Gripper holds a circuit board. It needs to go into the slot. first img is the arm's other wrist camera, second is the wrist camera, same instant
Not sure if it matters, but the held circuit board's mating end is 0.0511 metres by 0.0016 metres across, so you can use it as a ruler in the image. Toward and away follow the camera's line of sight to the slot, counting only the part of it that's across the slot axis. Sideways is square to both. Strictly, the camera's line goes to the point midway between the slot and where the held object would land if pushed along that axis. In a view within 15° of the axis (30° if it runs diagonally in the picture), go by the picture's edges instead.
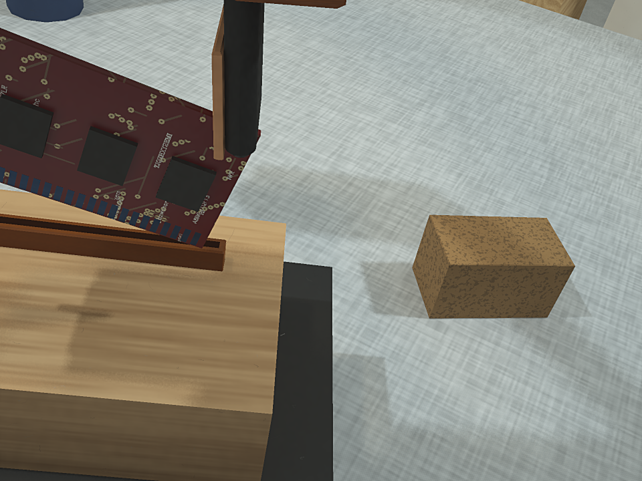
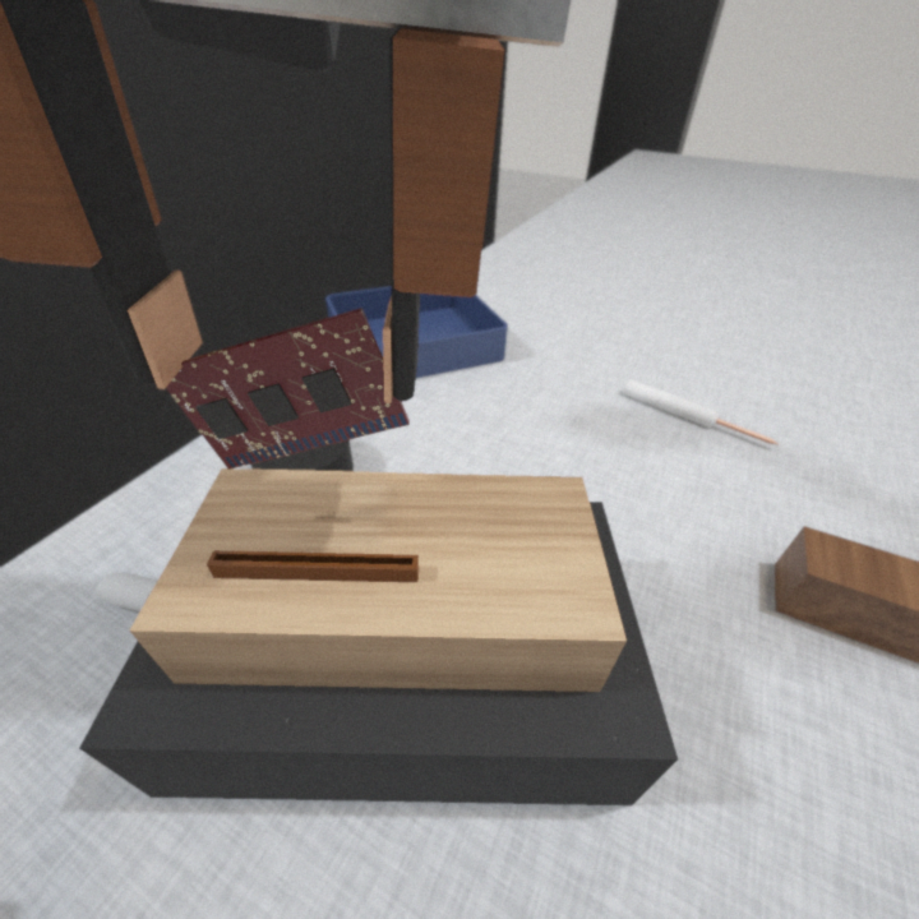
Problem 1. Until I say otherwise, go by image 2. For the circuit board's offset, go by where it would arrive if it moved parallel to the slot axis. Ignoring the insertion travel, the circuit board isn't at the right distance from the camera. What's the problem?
It's too far from the camera.

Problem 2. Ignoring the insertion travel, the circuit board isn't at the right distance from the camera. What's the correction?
Bring it closer to the camera.

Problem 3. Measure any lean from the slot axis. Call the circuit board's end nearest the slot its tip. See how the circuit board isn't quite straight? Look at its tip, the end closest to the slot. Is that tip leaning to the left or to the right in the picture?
Right

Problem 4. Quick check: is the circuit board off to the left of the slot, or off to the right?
It's off to the right.

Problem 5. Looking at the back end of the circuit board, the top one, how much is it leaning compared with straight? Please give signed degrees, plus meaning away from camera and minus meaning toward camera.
+10°

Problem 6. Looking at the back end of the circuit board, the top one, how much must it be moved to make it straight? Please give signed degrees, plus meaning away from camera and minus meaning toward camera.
-10°

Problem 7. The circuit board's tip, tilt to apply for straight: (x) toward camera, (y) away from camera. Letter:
y
